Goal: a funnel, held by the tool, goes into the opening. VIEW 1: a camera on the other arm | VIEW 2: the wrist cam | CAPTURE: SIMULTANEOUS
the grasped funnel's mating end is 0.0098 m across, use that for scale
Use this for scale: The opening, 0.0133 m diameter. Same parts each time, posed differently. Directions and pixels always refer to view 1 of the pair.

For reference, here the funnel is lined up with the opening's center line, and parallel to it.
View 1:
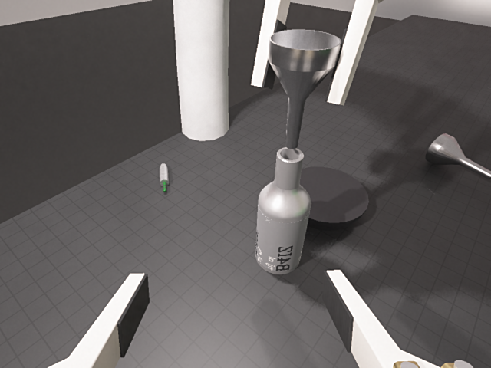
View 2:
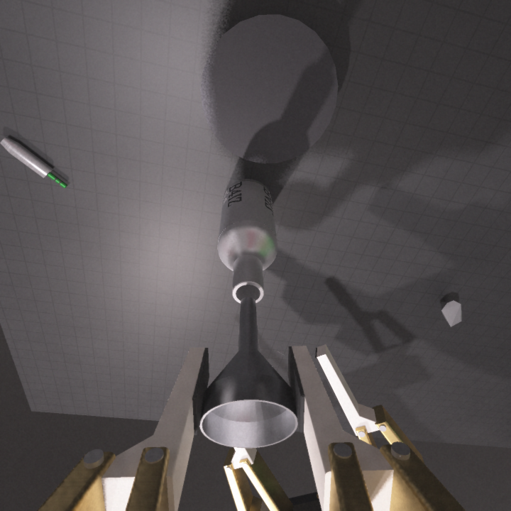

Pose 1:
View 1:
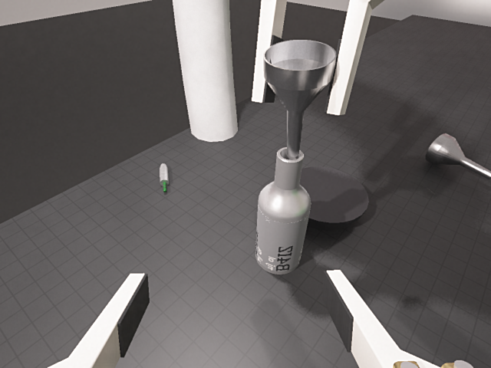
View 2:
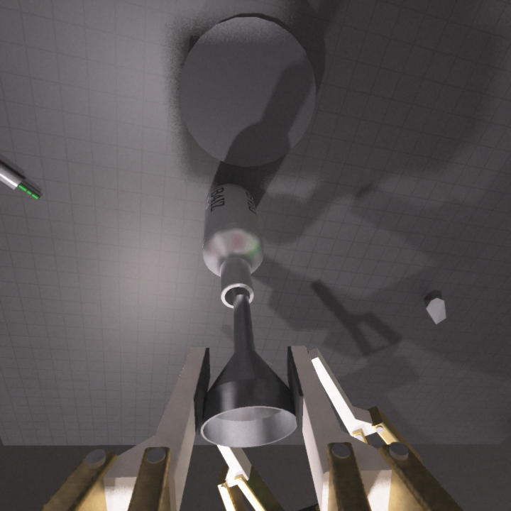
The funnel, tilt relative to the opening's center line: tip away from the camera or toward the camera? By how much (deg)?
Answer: away, 6°

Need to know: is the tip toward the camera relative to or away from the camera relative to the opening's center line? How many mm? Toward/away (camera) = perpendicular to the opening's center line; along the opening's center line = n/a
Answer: toward, 1.1 mm
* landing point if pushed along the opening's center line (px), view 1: (292, 155)

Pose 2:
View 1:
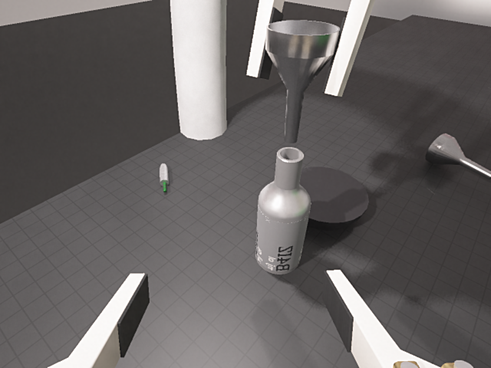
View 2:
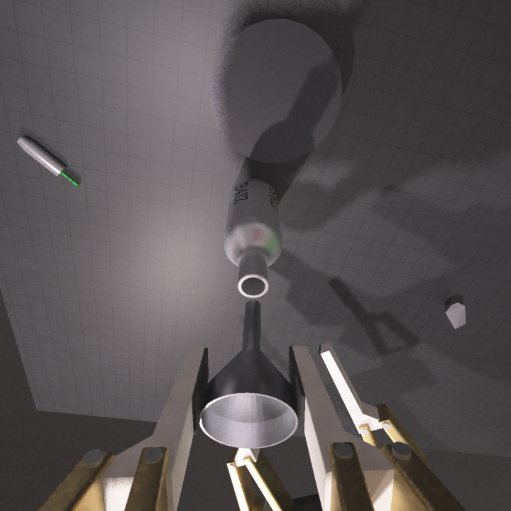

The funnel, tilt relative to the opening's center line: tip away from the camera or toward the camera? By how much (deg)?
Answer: toward, 3°

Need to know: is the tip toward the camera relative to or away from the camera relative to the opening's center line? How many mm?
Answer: toward, 2.5 mm
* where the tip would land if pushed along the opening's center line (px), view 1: (288, 156)

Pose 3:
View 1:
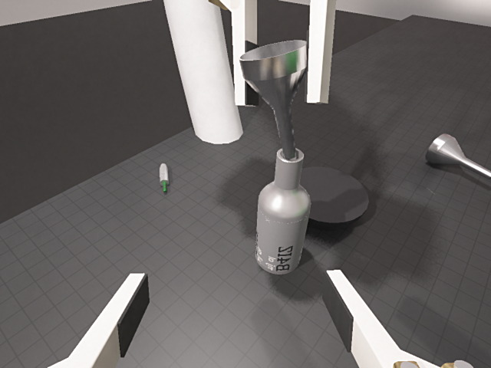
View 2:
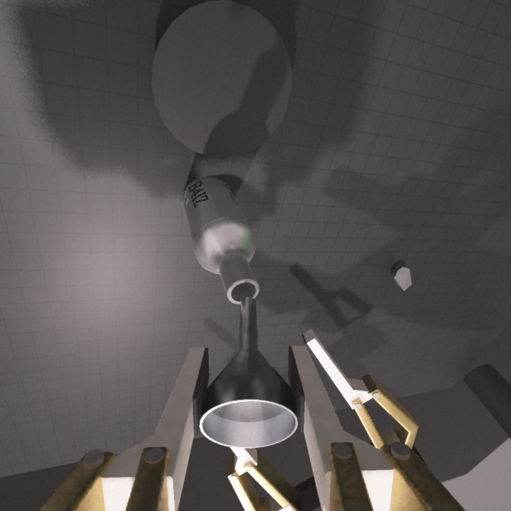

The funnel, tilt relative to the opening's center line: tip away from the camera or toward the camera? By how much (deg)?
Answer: toward, 5°

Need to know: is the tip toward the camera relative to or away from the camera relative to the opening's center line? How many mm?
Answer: toward, 5.7 mm
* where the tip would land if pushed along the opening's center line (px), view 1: (289, 159)
